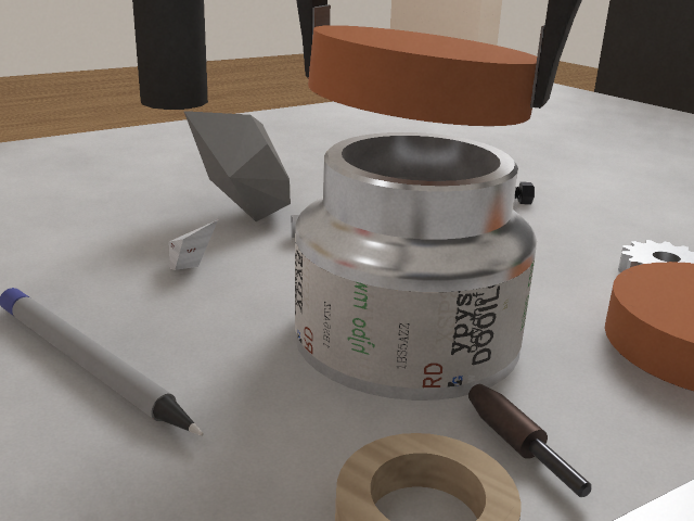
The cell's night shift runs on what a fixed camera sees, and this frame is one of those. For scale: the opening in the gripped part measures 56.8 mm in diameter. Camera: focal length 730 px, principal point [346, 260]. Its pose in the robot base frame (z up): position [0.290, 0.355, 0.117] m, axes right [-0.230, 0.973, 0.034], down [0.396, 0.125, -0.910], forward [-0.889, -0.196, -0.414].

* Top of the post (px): [420, 156]
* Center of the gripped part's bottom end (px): [418, 99]
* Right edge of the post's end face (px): [514, 162]
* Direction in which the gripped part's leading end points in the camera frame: [-0.12, 0.92, 0.38]
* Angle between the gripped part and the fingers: 5°
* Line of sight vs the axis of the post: 74°
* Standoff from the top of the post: 16 mm
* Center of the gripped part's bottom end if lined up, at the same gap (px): [424, 99]
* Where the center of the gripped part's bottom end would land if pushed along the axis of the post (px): [414, 155]

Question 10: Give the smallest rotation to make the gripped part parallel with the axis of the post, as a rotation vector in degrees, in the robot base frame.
[5, 3, 0]

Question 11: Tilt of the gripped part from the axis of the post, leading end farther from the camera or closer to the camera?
Closer

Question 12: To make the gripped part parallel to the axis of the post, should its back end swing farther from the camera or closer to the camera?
Closer

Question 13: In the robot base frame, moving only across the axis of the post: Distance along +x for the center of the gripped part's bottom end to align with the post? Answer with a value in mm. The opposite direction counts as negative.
0

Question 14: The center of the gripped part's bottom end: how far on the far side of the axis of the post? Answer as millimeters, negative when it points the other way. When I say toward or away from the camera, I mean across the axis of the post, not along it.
0

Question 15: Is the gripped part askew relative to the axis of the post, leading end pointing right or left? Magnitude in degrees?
Left, 5°

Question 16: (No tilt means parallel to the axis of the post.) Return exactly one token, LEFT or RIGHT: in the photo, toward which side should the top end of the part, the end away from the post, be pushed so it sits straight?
LEFT

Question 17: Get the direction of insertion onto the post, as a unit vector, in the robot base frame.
[0.00, 0.00, -1.00]
